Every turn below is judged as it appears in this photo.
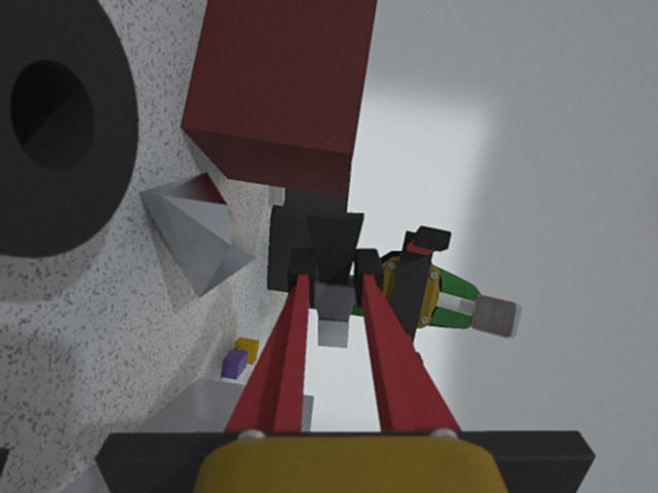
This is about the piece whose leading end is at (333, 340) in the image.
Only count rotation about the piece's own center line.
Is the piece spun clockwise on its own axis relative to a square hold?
yes
